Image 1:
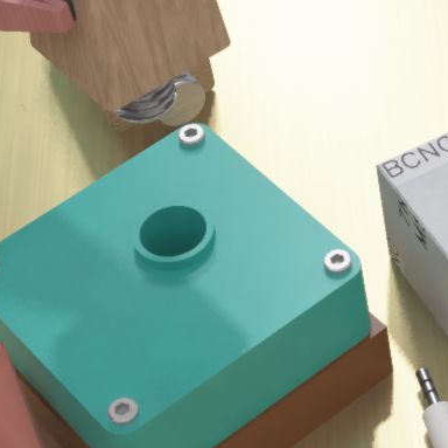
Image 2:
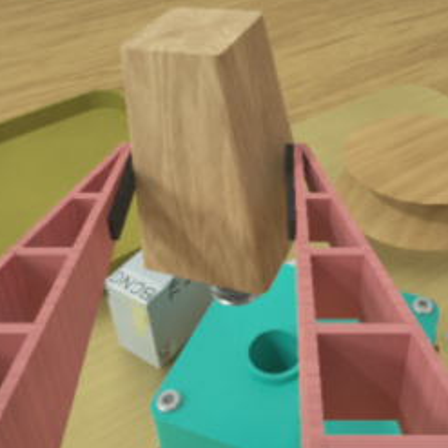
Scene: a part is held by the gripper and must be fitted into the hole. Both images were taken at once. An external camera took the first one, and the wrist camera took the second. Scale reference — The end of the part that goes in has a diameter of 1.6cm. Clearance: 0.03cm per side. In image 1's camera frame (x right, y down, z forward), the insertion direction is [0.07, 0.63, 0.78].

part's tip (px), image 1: (144, 102)
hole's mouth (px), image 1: (172, 230)
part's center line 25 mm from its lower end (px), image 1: (124, 17)
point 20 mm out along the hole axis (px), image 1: (156, 174)
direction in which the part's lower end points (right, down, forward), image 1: [0.04, 0.66, 0.75]
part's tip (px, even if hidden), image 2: (239, 285)
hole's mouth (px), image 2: (275, 351)
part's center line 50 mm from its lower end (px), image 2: (211, 129)
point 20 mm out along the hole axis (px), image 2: (272, 305)
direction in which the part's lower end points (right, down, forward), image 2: [0.10, 0.85, 0.52]
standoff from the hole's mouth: 33.9 mm
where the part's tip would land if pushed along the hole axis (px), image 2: (247, 367)
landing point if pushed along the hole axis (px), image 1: (172, 200)
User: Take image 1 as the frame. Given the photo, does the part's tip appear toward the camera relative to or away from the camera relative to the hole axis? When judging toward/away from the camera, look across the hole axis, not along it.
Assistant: away
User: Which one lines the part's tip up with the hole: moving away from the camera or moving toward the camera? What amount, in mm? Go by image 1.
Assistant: toward, 9.9 mm
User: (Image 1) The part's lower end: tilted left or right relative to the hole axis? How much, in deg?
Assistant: left, 2 degrees
